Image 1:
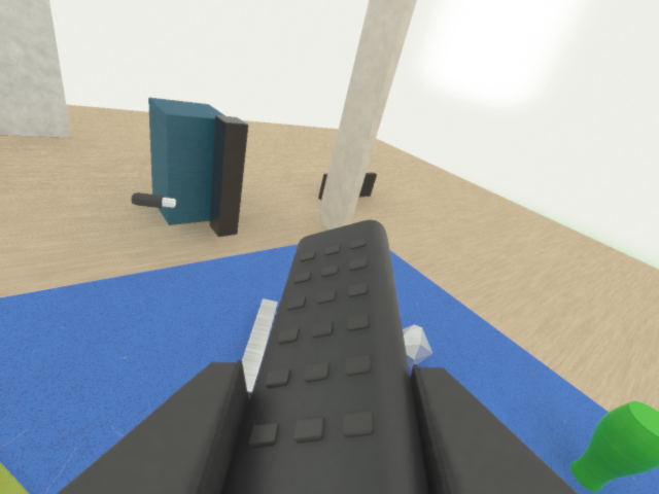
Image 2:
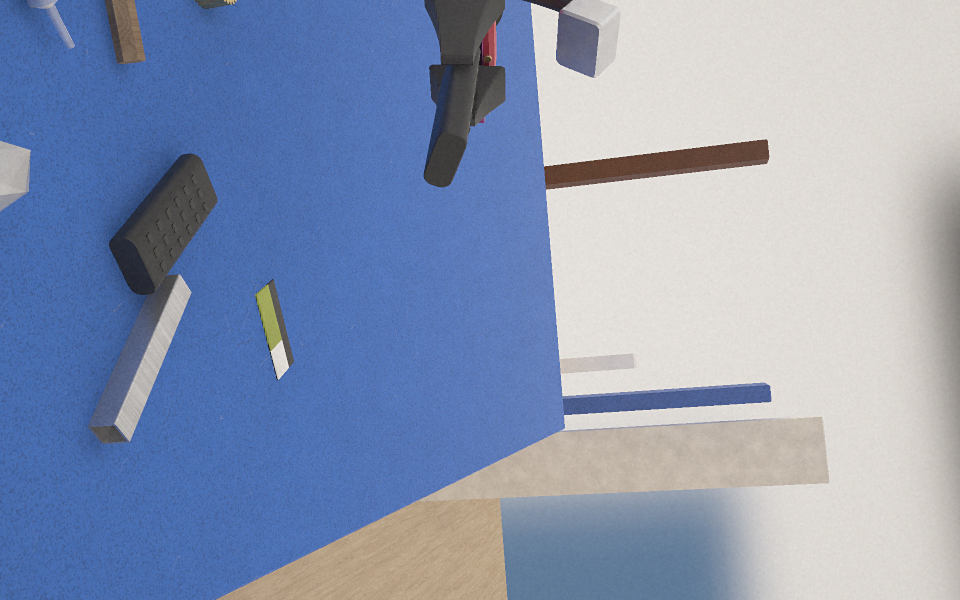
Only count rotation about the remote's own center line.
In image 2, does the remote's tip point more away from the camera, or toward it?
Toward
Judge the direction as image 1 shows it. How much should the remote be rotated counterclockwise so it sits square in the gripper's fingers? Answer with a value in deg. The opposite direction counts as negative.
-20
